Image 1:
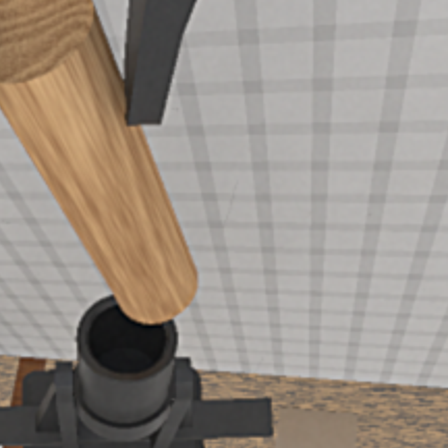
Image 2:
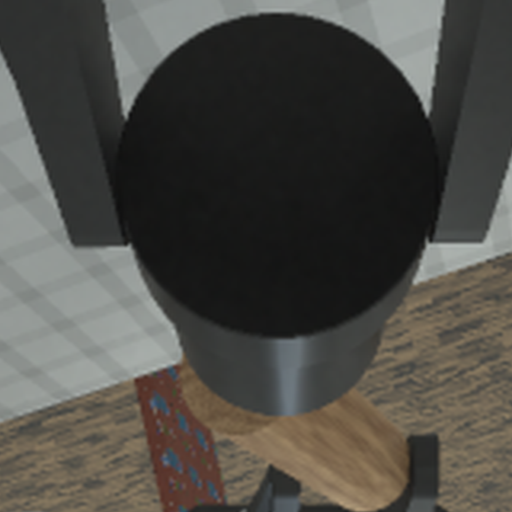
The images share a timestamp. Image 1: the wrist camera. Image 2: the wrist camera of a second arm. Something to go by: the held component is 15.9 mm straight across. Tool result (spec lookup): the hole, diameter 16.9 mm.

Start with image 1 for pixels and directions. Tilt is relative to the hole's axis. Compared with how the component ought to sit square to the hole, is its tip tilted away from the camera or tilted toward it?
Away from the camera
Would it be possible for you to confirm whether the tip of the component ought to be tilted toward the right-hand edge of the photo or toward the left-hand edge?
It ought to be tilted toward the left-hand edge.
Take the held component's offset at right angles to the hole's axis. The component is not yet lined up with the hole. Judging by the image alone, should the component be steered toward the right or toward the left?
Toward the left
